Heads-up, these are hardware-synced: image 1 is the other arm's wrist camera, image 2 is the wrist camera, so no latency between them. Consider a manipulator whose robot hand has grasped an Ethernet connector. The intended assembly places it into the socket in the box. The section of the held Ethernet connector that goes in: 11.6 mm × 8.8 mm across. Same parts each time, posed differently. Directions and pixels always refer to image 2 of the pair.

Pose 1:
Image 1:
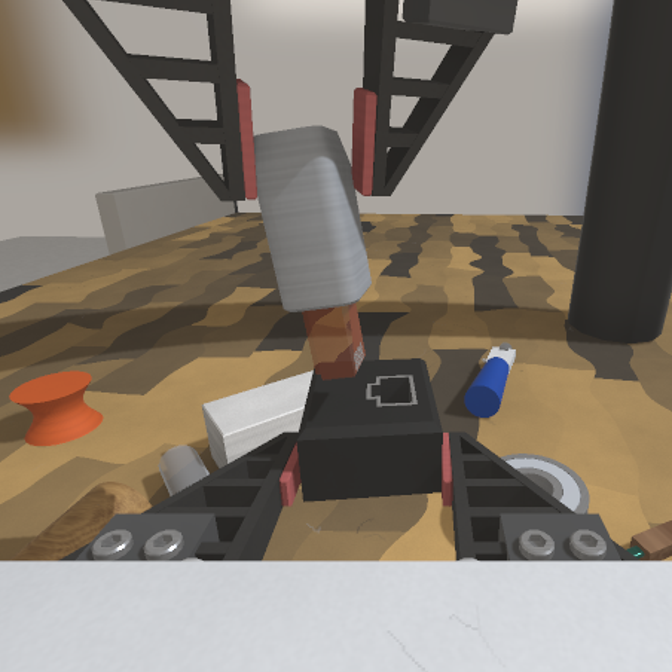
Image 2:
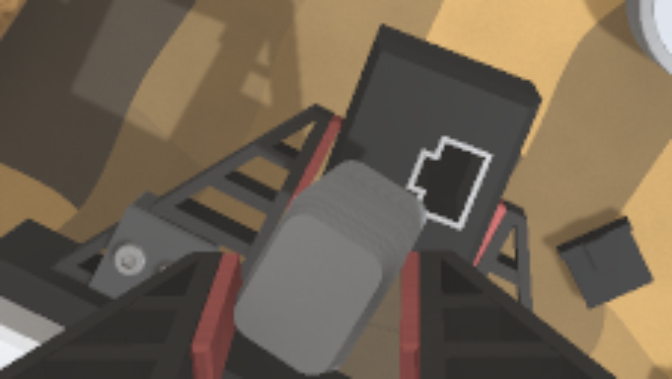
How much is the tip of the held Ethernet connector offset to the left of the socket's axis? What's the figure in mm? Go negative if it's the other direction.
12.0
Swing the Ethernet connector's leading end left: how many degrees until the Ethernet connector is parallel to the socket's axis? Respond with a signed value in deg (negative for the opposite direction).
6
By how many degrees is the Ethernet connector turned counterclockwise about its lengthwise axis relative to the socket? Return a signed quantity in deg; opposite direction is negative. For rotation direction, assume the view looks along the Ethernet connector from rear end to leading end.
-9
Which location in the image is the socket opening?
(452, 183)

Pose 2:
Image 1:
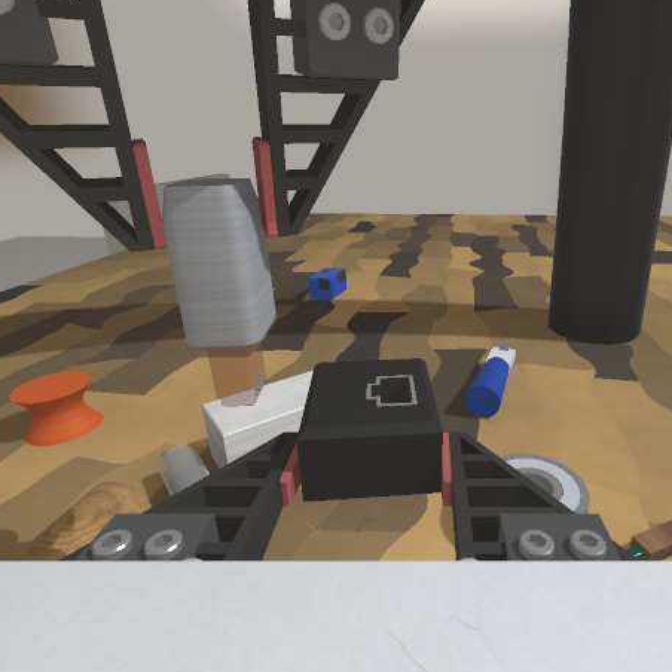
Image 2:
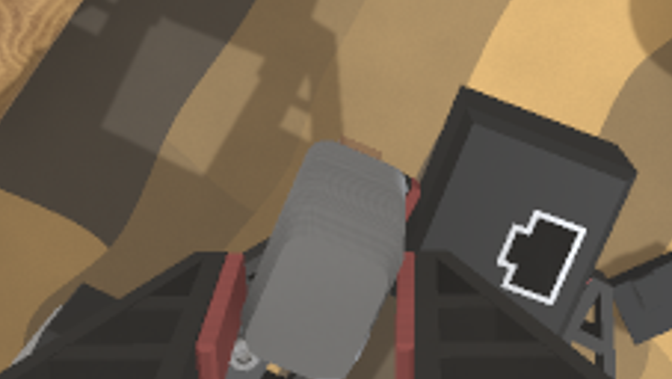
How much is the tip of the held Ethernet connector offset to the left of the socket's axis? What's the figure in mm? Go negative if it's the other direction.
28.8
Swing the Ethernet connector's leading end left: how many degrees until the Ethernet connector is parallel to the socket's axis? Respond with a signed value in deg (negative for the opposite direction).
1
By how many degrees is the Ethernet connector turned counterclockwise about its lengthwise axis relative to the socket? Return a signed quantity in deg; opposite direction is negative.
-2
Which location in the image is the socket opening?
(543, 257)

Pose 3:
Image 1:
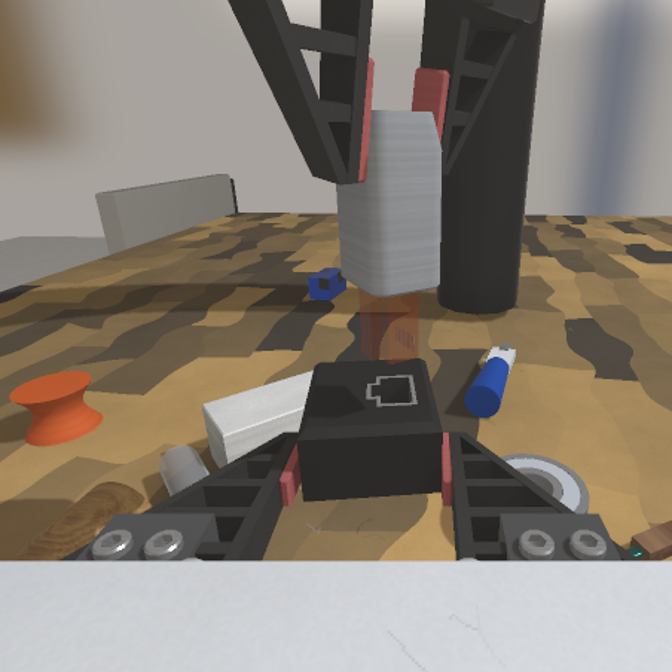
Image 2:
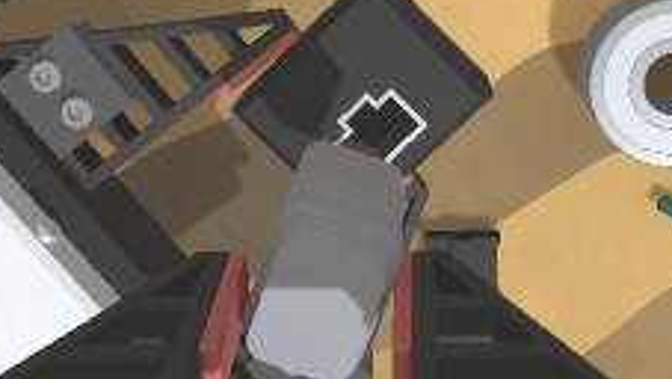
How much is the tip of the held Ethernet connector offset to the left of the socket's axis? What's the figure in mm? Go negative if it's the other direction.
4.0
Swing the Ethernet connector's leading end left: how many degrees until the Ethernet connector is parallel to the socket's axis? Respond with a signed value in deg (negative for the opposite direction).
0
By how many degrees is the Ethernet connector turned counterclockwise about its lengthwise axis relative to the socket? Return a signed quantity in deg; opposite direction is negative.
25
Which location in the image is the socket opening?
(380, 134)
